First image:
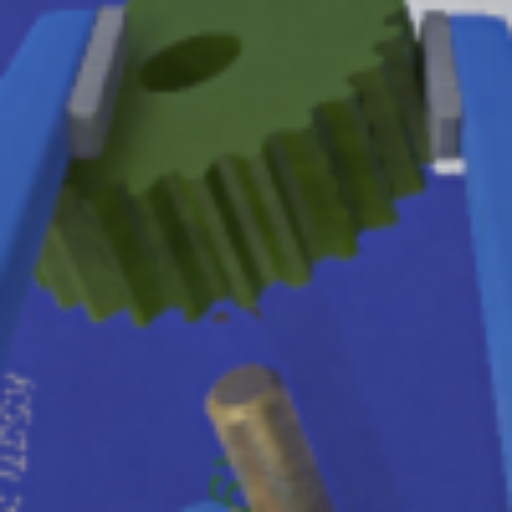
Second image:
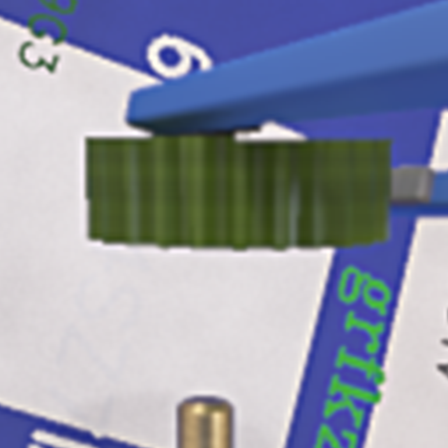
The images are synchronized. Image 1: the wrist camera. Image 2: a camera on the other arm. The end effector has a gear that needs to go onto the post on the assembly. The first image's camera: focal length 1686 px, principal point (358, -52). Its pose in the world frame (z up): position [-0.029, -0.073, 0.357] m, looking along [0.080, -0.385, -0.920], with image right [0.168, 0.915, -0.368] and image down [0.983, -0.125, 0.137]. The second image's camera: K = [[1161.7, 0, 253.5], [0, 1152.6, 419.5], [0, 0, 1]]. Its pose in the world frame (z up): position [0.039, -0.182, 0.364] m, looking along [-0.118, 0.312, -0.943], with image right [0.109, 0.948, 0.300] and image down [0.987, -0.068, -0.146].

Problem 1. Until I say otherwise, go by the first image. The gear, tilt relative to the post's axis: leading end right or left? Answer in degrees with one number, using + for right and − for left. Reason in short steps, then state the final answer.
Leading end at (237, 180)
10 mm back along its center line: (197, 80)
If it were straight, that would be at (197, 80)
The difference has a component of 0.1 px left
At about 12.46 px/mm, that's 0.1 / 12.46 = 0.0 mm
Its rear end leans asin(0.0 / 10) = 0° that way
Answer: 0
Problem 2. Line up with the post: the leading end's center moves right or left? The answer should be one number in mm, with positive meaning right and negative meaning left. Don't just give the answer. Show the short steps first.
Leading end at (237, 180), post at (241, 385)
Gap along the axis ≈ 19.2 mm
Pushed straight on, it lands at (306, 357)
Its miss has a component of 71.5 px right
Scale that way ≈ 11.53 px/mm
Offset = 71.5 / 11.53 = 6.2 mm
Answer: -6.2
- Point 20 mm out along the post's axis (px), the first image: (164, 201)
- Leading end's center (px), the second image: (238, 237)
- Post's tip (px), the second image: (204, 400)
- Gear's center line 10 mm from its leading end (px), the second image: (238, 153)
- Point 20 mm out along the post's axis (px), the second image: (204, 233)
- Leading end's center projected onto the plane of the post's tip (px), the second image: (237, 392)
